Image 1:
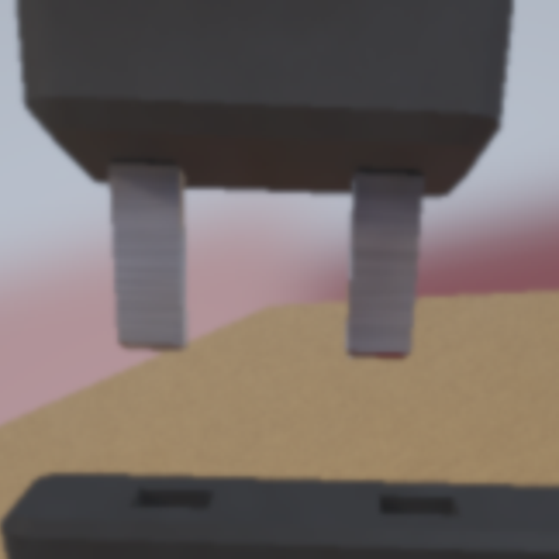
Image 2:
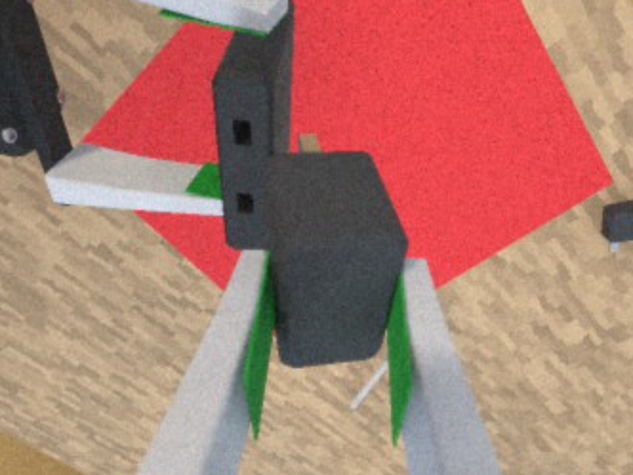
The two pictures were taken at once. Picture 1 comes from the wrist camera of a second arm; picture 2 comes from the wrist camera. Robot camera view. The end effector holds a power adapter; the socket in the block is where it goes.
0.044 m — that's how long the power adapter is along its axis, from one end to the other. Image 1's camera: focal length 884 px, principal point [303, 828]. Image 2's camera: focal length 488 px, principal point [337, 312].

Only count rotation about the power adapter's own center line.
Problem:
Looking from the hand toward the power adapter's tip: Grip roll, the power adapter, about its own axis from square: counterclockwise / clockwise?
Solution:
clockwise

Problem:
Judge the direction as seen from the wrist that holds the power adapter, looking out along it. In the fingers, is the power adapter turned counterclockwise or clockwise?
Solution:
clockwise
